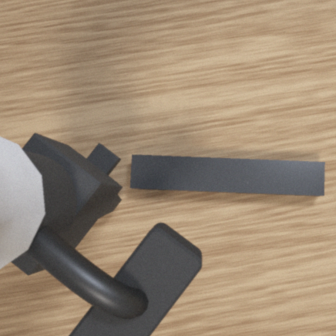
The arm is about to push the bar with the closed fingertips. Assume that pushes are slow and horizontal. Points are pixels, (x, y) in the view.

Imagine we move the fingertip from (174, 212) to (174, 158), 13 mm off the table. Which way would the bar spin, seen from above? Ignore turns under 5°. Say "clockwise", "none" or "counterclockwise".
clockwise
